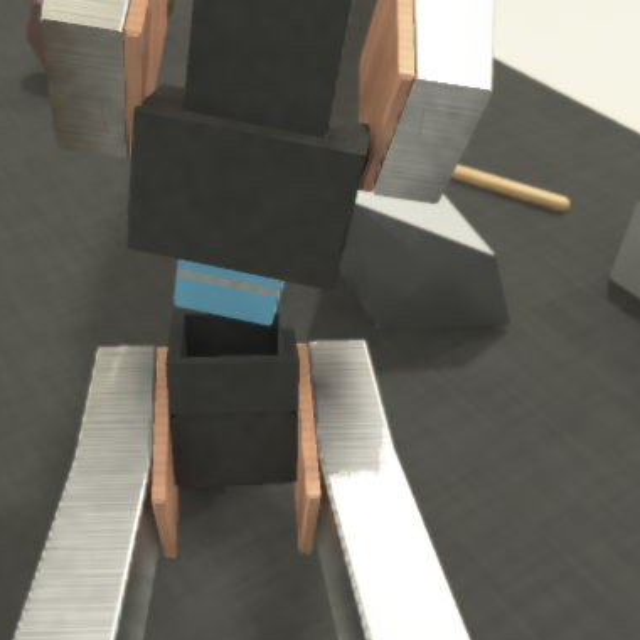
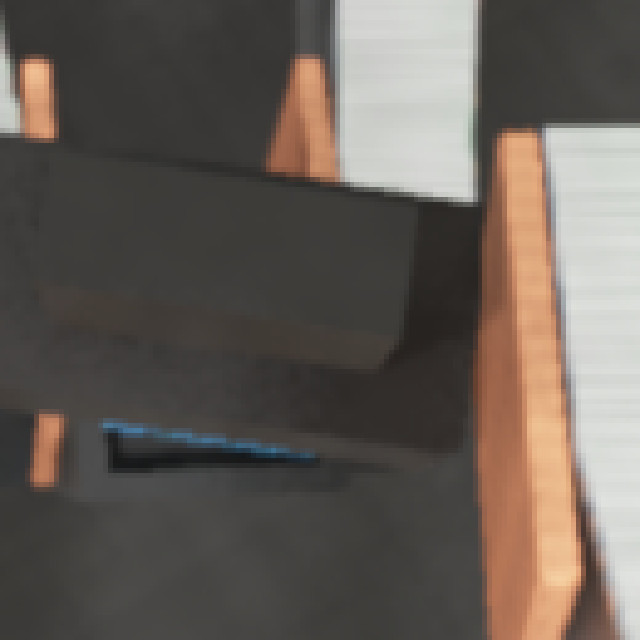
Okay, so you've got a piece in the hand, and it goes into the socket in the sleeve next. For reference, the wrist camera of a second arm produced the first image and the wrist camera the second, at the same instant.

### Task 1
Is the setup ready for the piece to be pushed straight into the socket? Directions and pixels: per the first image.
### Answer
Not yet. Swing the piece's tail end 9 degrees to the left and 5 degrees further from the camera, pivoting on its leading end. Twist it 11 degrees anticlockwise, as seen from its tail end. Move the piece 1 mm further from the camera. Then guide it straight in.
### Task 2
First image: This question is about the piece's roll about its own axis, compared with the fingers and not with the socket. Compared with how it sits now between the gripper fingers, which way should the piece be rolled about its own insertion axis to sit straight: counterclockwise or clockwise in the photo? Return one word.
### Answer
counterclockwise
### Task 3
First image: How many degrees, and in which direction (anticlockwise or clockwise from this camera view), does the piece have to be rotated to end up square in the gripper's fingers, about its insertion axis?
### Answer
9°, anticlockwise
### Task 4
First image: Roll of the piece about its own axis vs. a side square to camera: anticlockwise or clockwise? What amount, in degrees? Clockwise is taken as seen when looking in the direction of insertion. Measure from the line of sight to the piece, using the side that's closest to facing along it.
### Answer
clockwise, 7 degrees
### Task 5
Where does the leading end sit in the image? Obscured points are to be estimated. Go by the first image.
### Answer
(231, 294)
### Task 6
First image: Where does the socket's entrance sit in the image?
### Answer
(231, 333)
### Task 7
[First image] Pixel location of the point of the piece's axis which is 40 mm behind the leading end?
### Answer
(273, 13)
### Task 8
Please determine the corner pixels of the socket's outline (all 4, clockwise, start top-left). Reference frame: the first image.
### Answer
(184, 314), (278, 311), (285, 354), (179, 357)
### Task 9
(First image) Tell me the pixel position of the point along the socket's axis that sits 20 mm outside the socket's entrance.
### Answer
(228, 211)
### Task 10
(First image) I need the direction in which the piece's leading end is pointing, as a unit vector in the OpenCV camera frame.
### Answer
[-0.14, 0.81, 0.57]
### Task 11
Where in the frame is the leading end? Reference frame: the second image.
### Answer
(225, 340)
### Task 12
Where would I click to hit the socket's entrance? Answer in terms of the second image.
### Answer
(211, 361)
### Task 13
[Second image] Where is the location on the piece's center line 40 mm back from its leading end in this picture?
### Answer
(226, 261)
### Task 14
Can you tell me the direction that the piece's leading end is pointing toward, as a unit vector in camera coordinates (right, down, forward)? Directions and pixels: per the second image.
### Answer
[-0.03, 0.11, 0.99]
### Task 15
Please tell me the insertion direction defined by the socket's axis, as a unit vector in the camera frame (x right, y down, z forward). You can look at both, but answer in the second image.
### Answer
[-0.19, 0.03, 0.98]
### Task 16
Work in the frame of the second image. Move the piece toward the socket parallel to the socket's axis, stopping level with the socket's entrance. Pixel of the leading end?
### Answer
(209, 343)
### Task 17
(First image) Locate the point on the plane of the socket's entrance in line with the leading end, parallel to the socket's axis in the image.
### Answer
(232, 337)
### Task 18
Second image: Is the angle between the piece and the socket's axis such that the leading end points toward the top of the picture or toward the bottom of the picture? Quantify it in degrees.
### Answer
down, 5 degrees
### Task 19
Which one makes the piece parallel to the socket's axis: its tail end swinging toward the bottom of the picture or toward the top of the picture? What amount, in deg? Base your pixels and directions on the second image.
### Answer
down, 5 degrees
